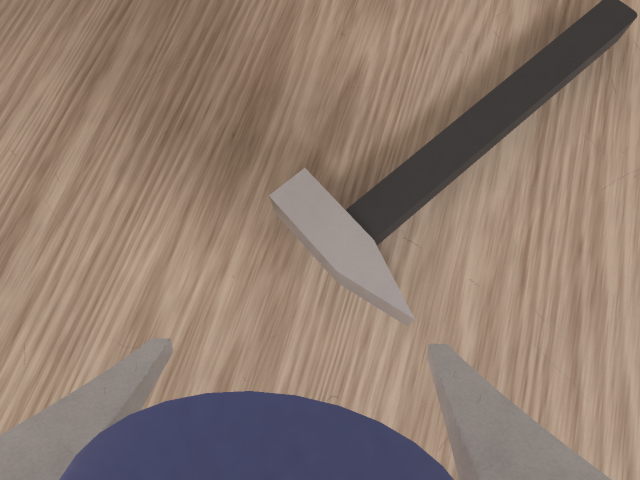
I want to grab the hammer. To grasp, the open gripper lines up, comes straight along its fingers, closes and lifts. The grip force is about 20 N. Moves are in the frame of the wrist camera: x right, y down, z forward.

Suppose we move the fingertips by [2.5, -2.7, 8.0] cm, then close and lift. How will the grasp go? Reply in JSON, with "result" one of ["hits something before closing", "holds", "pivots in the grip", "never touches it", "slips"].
{"result": "holds"}
